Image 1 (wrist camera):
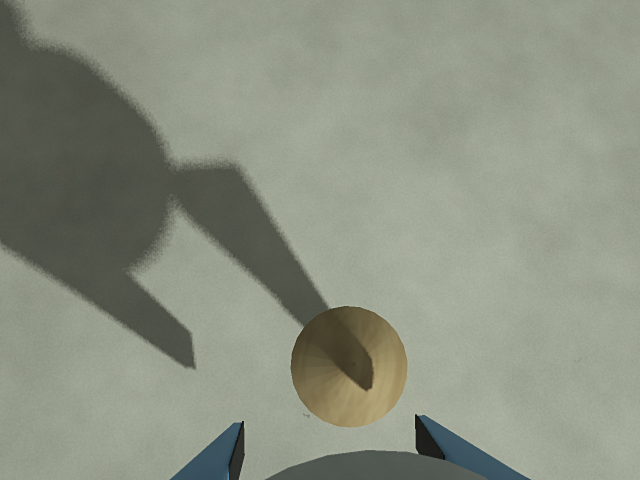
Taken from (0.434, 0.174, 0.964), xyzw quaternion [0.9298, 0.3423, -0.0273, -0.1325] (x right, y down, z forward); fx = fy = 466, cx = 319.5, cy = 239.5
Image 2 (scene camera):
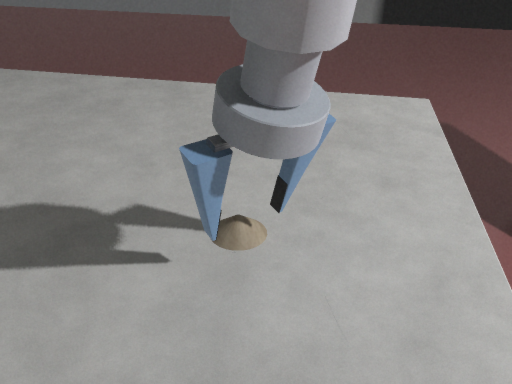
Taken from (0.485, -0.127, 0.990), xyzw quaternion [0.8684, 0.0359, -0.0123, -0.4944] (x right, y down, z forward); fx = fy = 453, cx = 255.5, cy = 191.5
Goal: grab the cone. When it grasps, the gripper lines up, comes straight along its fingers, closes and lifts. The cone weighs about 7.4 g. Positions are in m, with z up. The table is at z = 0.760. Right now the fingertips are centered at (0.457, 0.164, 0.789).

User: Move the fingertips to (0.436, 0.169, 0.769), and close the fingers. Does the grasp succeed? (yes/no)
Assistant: no
